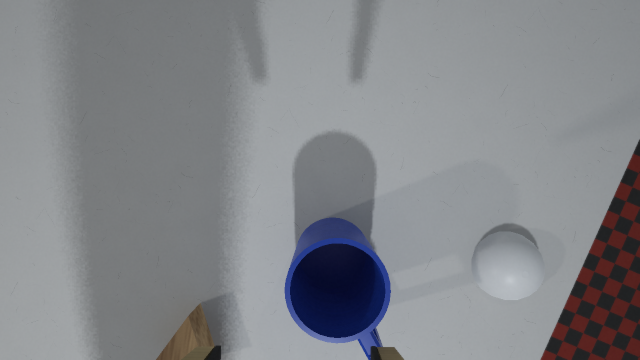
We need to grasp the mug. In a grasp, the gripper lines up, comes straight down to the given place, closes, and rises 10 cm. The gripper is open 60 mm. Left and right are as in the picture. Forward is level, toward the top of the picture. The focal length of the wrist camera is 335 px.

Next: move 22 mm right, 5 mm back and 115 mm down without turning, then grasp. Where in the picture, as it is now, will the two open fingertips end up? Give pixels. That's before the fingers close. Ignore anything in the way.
(296, 275) and (376, 275)

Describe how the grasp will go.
A finger hits the mug on the way in.

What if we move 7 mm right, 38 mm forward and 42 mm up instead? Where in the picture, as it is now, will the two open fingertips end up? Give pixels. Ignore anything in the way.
(200, 297) and (419, 297)

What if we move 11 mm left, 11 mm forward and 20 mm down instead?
(210, 305) and (340, 305)
